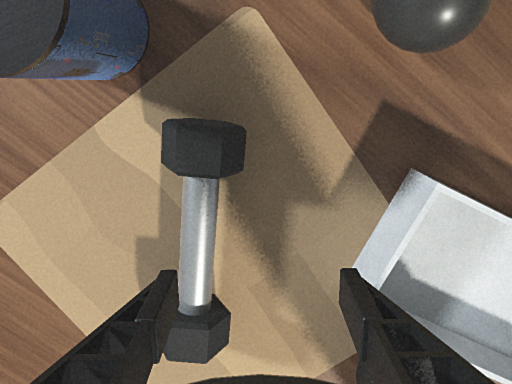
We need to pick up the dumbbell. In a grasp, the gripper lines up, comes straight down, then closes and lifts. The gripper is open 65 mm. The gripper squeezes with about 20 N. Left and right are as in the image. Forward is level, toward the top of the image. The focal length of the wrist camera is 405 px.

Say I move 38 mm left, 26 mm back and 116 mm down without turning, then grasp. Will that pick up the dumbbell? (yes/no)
yes
